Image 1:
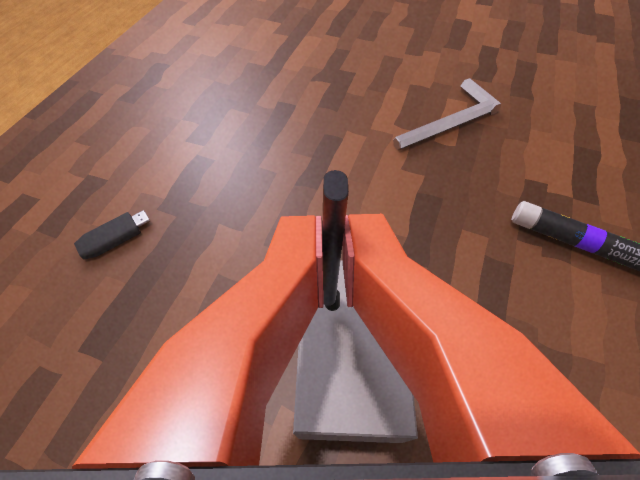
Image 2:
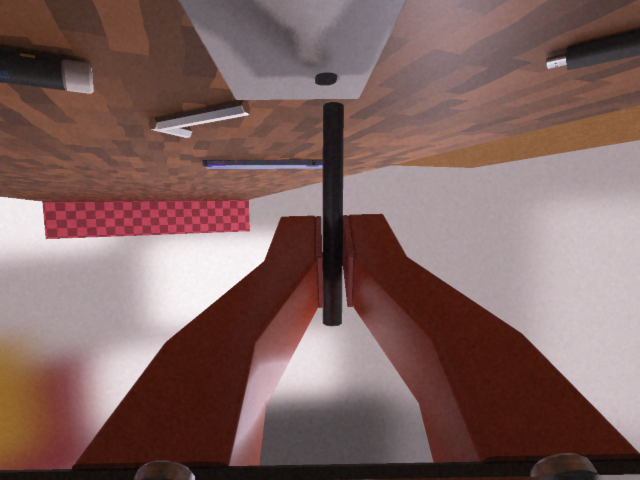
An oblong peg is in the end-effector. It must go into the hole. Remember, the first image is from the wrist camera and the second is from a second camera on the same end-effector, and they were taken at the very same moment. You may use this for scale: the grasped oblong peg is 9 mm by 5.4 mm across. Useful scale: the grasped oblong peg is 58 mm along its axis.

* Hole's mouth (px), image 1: (332, 299)
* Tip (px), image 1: (328, 294)
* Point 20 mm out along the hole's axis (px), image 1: (333, 275)
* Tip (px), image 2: (333, 106)
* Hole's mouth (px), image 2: (325, 79)
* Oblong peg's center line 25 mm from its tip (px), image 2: (332, 202)
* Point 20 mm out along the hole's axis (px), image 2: (327, 156)
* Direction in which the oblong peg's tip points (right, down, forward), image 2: [0.00, -1.00, -0.10]
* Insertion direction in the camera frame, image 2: [-0.02, -1.00, -0.09]
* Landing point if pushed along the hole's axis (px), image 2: (332, 77)
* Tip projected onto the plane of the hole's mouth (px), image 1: (327, 302)
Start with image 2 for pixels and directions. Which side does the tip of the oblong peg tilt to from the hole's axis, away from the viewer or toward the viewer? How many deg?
0°
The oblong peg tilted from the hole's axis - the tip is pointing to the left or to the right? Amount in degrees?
1° right
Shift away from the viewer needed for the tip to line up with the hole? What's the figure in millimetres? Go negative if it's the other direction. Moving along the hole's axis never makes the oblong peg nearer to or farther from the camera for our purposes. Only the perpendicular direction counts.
1
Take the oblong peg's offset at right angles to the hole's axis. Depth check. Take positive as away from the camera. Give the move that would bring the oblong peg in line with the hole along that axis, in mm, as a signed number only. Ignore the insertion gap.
+1
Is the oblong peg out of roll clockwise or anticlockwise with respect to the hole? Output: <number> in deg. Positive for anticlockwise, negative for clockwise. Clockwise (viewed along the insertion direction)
3
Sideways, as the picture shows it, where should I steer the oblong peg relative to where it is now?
Further left
